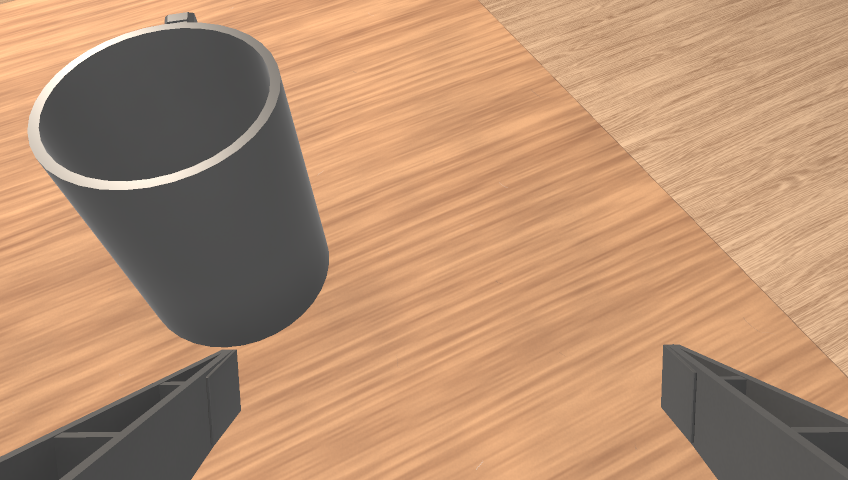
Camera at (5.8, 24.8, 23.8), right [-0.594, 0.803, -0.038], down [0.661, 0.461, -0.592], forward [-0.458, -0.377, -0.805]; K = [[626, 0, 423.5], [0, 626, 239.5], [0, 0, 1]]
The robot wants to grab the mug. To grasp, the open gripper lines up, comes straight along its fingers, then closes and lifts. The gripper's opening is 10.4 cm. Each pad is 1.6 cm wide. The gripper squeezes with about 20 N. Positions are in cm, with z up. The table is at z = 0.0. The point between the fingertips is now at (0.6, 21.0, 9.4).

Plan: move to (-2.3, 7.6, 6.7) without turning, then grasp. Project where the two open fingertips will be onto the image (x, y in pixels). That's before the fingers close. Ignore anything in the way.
(70, 161) and (339, 155)

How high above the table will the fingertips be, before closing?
6.7 cm

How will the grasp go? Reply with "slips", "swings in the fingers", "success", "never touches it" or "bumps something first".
success

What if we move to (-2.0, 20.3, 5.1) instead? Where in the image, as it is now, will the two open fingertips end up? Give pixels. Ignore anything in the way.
(318, 361) and (639, 357)

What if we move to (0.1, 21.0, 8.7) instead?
(261, 375) and (663, 371)

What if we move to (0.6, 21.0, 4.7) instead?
(280, 442) and (620, 439)

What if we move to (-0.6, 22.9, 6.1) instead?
(344, 431) and (710, 429)

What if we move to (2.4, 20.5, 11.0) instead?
(144, 402) and (624, 398)

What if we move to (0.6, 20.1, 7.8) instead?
(231, 384) and (612, 381)
